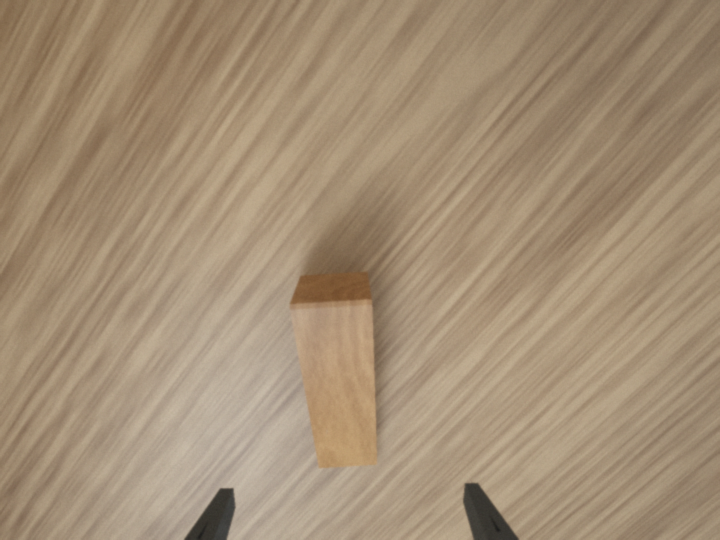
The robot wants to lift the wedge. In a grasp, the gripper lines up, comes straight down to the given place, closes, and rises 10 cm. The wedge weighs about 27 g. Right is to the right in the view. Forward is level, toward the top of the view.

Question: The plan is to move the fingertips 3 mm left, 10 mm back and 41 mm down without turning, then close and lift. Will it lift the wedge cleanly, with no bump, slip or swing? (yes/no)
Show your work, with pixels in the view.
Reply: Open fingertips: (256, 429) and (424, 426)
Their height above the table: 21 mm
Way in: clear.
Between the pads: nothing. They close 5 mm short of it.
Answer: no

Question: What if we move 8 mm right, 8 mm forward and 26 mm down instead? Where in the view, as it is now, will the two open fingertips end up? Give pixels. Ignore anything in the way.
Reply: (275, 417) and (466, 414)

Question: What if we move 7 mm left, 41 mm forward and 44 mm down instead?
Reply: (239, 309) and (421, 308)

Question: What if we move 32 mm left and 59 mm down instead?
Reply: (197, 384) and (353, 382)

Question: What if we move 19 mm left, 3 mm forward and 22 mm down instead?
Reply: (194, 436) and (390, 433)

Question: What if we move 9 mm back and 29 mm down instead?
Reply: (259, 450) and (439, 446)
